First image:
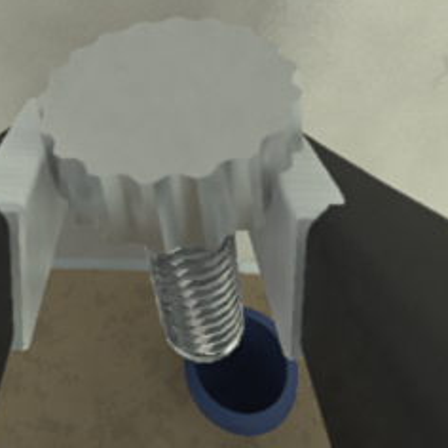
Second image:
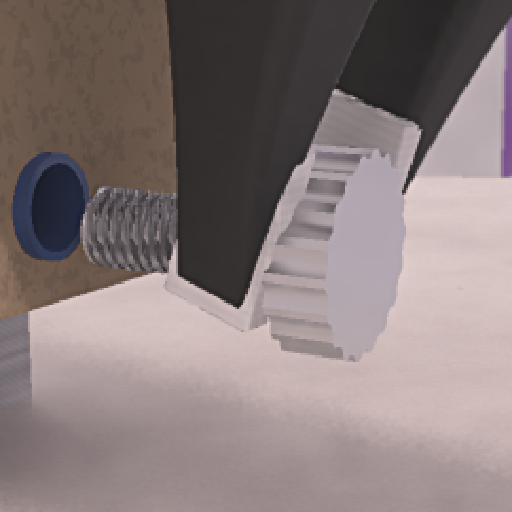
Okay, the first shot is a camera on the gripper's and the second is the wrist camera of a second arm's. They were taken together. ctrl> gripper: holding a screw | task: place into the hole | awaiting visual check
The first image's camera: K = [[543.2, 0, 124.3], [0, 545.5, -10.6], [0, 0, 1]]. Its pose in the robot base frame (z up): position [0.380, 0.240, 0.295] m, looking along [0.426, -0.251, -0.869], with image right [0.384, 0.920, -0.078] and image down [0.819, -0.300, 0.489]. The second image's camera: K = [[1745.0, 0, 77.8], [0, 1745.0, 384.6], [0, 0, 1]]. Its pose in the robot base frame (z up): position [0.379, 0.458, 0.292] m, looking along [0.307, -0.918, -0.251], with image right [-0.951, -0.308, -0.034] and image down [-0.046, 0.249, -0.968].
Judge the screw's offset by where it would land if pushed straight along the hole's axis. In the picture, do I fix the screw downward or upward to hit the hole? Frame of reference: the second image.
Fix it upward in the picture.
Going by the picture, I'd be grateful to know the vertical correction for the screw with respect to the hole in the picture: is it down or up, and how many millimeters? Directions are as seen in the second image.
Up, 2.1 mm
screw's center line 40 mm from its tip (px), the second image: [354, 255]
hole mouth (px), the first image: [240, 360]
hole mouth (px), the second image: [58, 207]
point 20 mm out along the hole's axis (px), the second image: [173, 216]
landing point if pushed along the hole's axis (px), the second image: [79, 224]
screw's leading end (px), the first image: [202, 321]
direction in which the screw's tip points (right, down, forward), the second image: [-0.86, -0.14, 0.49]
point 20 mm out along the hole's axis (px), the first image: [244, 271]
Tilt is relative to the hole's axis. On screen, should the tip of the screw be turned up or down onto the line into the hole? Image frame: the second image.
down
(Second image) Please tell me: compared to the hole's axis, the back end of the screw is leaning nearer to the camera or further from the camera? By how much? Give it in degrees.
further, 6 degrees
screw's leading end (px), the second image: [99, 225]
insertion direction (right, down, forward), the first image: [0.08, 0.87, 0.48]
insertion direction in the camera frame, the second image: [-0.81, -0.12, 0.58]
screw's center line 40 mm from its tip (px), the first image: [166, 96]
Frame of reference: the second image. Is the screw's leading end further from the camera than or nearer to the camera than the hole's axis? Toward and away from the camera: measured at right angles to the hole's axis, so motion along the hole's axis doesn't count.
further
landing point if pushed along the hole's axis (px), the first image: [202, 336]
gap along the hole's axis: 3.8 mm
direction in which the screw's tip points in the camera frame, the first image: [0.16, 0.89, 0.43]
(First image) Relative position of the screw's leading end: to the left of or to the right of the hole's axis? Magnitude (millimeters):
left, 5.3 mm
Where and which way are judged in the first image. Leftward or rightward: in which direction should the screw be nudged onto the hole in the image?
Rightward
